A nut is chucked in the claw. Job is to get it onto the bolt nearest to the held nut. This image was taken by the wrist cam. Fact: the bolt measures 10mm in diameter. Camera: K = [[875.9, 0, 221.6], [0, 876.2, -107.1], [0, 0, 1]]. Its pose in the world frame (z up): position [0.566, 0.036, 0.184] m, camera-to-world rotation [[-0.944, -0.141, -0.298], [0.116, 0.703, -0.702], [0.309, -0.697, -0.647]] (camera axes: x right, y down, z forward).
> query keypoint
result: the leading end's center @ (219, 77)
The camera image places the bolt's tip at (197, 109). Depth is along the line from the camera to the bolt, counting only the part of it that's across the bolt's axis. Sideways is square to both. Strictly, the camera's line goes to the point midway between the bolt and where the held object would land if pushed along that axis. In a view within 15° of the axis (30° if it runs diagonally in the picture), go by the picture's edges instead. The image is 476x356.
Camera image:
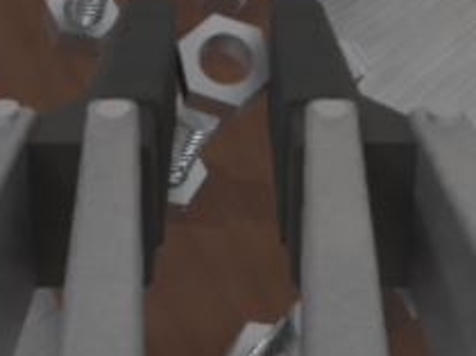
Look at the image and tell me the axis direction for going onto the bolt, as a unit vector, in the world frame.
[0.00, 0.00, -1.00]

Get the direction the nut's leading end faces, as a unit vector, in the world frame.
[-0.18, -0.18, -0.97]

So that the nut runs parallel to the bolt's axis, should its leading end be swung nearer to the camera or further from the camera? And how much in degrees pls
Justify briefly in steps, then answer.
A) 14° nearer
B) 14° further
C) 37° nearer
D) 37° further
Leading end at (219, 77)
10 mm back along its center line: (227, 55)
If it were straight, that would be at (235, 46)
The difference has a component of 10.5 px nearer to the camera
At about 4.19 px/mm, that's 10.5 / 4.19 = 2.5 mm
Its rear end leans asin(2.5 / 10) = 14° that way, so its leading end points further from the camera
Answer: A

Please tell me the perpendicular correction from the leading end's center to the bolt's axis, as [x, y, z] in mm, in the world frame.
[0.7, -0.2, 0.0]
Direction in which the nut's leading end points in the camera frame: [-0.15, 0.57, 0.81]
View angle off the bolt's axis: 37°
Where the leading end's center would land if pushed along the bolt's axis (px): (200, 111)
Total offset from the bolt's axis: 0.8 mm
